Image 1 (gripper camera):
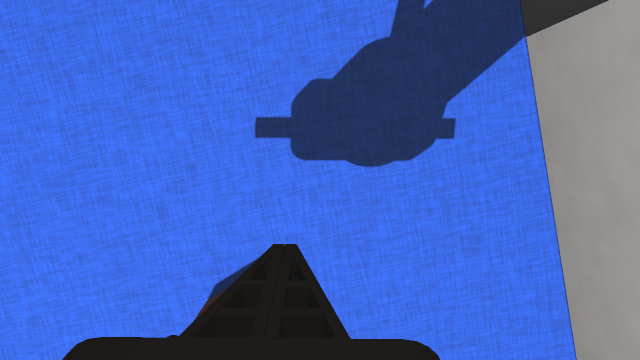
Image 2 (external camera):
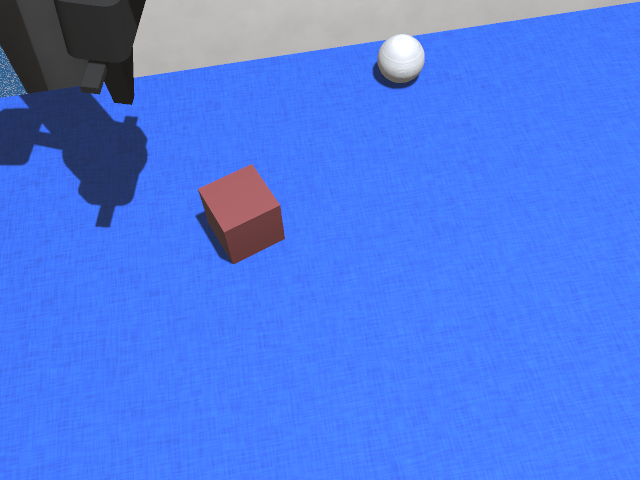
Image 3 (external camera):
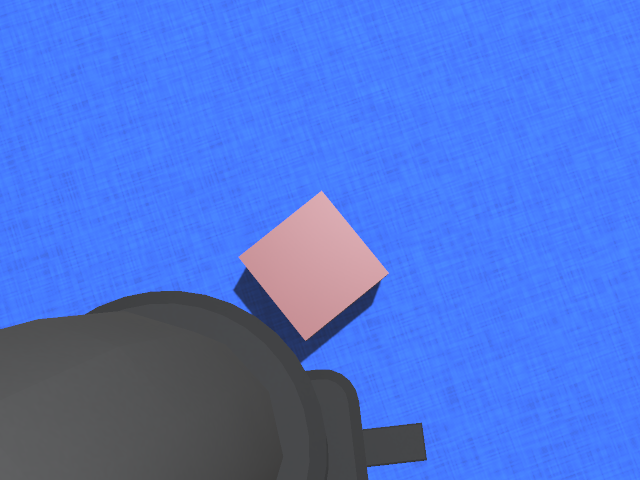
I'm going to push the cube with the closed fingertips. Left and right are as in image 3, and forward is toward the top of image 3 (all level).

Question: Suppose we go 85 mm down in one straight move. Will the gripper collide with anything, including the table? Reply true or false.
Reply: false
